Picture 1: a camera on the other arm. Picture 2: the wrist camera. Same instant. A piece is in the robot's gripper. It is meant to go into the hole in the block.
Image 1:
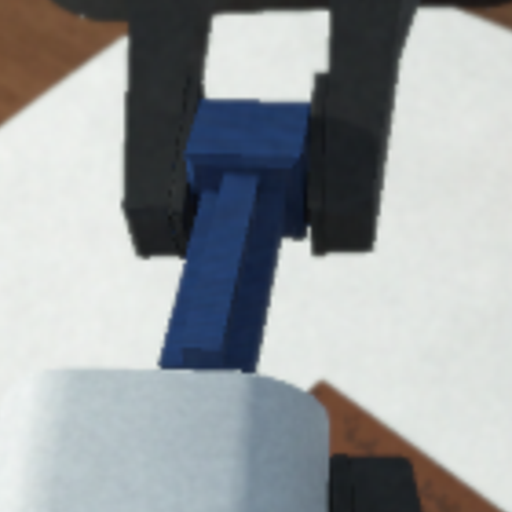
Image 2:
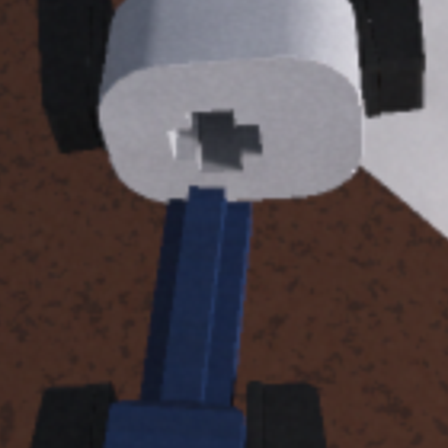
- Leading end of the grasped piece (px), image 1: [205, 378]
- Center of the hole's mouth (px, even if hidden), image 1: [191, 444]
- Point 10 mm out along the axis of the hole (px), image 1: [199, 361]
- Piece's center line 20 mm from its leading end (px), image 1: [235, 246]
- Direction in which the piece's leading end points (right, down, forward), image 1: [-0.13, 0.81, -0.57]
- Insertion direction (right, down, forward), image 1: [-0.04, 0.87, -0.49]
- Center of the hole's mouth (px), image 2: [215, 142]
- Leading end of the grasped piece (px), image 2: [210, 209]
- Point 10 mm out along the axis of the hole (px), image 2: [213, 204]
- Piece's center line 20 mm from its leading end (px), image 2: [192, 359]
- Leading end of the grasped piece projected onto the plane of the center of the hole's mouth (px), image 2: [213, 153]
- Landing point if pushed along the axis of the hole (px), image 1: [198, 454]
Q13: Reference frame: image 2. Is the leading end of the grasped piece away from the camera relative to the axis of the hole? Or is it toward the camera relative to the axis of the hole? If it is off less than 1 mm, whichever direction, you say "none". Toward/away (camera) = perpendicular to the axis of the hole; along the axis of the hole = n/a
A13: Away
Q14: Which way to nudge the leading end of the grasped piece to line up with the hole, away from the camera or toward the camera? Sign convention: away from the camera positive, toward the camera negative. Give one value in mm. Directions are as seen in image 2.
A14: -2
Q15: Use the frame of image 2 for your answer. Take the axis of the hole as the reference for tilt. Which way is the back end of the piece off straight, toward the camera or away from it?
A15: Away from the camera, by 6°.
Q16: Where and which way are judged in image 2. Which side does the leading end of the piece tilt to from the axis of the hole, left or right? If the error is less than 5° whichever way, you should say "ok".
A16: ok
